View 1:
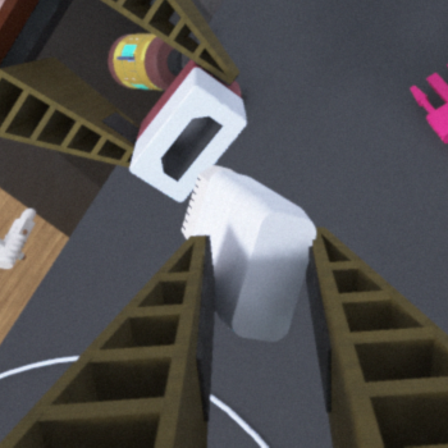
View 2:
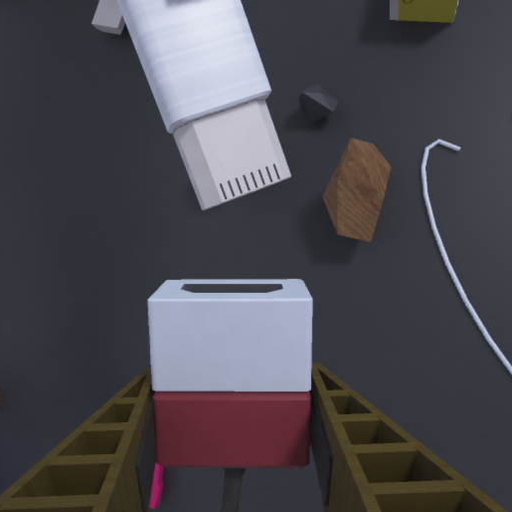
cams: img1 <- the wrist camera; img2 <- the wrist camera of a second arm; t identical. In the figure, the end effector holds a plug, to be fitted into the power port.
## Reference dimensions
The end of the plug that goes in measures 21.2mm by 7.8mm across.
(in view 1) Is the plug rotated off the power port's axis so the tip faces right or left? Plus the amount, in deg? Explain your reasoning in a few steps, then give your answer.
Tip at [204, 204]
50 mm back along its center line: [267, 269]
If it were straight, that would be at [207, 347]
The difference has a component of 59.0 px right
At about 5.74 px/mm, that's 59.0 / 5.74 = 10.3 mm
Its back end leans asin(10.3 / 50) = 12° that way, so its tip points left
Answer: left, 12°
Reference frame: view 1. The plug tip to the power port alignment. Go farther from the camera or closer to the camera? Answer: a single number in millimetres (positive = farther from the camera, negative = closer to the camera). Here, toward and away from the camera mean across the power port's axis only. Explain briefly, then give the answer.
View 1: tip at [204, 204], power port at [188, 146]
View 2: tip at [248, 193], power port at [231, 288]
Let g be the gap along the axis, d the offset away from view 1's camera, and s the offset to the right in view 1
s ≈ 4.3 mm
In view 1 it looks 14.9 mm out along the axis: 0.4 g + 0.92 d - 0.03 s = 14.9
In view 2 it looks 21.0 mm out along the axis: 0.97 g + 0.12 d + 0.19 s = 21.0
Solving: g = 19.9 mm, d = 7.7 mm
Answer: -7.7
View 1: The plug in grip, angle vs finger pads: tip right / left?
left
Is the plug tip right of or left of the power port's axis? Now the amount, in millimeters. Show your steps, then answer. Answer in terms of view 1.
Tip at [204, 204], power port at [188, 146]
Gap along the axis ≈ 19.8 mm
Pushed straight in, it lands at [203, 171]
Its miss has a component of 15.1 px right
Scale that way ≈ 3.5 px/mm
Offset = 15.1 / 3.5 = 4.3 mm
Answer: right, 4.3 mm
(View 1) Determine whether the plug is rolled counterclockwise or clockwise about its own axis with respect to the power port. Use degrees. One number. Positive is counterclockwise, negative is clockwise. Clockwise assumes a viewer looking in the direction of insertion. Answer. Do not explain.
18
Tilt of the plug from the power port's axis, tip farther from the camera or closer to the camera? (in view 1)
farther
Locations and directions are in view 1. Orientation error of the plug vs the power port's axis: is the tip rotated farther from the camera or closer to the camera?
farther
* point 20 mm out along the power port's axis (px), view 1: [187, 178]
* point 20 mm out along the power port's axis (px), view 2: [230, 193]
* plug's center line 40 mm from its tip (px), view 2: [182, 11]
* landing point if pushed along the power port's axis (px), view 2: [249, 280]
